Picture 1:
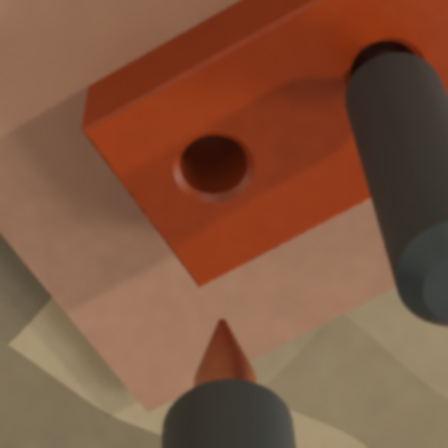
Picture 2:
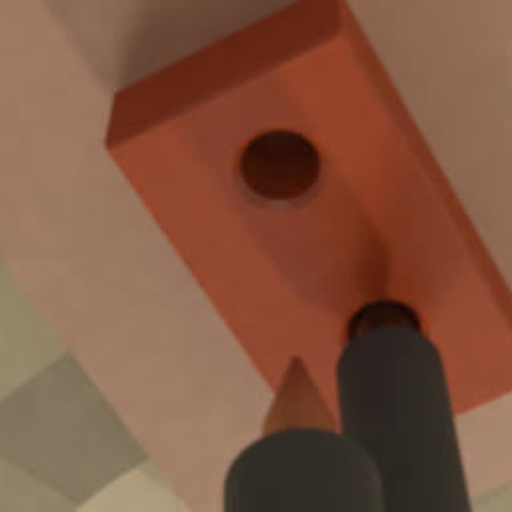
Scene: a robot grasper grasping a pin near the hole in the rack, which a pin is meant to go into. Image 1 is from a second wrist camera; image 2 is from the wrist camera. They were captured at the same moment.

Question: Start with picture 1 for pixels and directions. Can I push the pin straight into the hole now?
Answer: Yes. It's lined up and straight, so guide it straight in.
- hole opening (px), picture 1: (213, 168)
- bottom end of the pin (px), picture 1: (222, 322)
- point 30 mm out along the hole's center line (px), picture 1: (222, 323)
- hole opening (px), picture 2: (280, 169)
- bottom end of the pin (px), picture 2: (296, 359)
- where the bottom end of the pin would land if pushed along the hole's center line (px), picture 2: (287, 169)
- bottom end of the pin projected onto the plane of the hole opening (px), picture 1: (213, 162)
